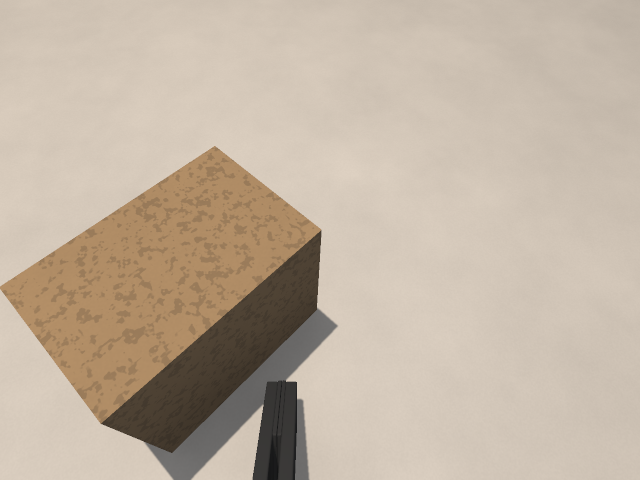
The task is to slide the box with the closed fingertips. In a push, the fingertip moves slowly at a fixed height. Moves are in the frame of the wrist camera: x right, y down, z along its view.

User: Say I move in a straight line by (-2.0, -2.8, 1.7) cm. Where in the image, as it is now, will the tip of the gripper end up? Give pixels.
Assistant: (235, 319)

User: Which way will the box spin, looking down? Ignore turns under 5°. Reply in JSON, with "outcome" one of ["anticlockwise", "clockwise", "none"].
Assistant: {"outcome": "anticlockwise"}
